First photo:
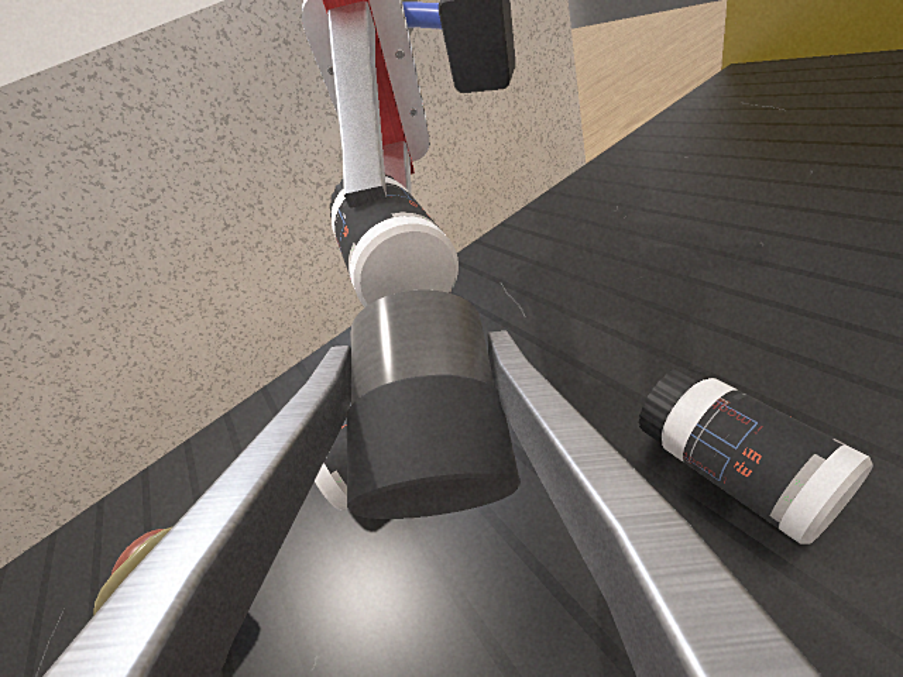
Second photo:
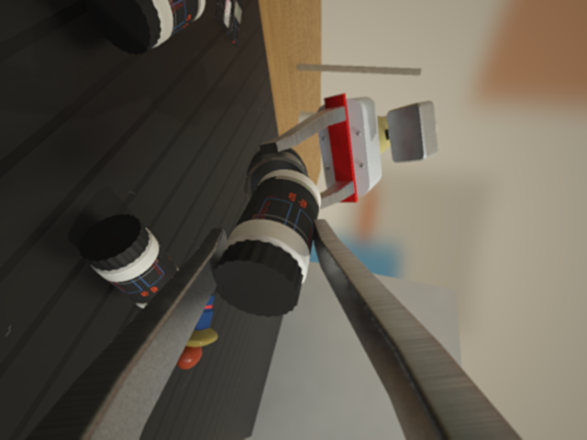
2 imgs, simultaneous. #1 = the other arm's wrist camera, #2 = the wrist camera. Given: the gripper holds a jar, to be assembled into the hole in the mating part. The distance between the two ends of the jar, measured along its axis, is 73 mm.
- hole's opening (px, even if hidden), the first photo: (416, 329)
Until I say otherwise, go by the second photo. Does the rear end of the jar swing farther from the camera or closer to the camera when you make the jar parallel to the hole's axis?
closer
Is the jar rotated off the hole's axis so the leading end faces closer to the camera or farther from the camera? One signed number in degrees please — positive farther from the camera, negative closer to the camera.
-16.2
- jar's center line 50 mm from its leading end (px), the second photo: (268, 253)
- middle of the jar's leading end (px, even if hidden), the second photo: (288, 196)
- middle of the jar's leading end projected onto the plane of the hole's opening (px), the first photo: (414, 319)
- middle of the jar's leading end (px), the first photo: (409, 278)
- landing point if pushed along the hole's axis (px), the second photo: (287, 188)
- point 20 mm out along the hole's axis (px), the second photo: (278, 198)
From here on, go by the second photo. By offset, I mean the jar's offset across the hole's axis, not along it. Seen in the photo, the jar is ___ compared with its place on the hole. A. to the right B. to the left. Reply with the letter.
A
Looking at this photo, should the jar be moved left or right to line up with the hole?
It should be moved left.
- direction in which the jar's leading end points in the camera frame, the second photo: [0.19, -0.62, 0.76]
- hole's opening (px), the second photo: (278, 190)
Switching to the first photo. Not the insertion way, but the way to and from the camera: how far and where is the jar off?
7 mm too close to the camera
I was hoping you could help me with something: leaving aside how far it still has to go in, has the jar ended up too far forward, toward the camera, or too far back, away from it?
forward
